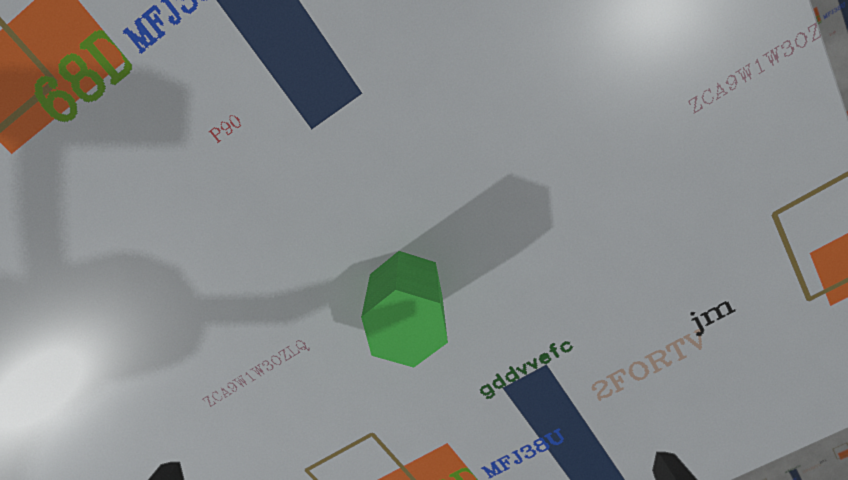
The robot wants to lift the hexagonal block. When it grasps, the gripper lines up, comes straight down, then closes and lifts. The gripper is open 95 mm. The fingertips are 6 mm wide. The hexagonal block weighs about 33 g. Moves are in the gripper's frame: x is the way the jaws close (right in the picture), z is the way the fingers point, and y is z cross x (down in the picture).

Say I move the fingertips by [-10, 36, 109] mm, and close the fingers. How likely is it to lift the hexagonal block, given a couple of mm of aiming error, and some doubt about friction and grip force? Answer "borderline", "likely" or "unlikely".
borderline
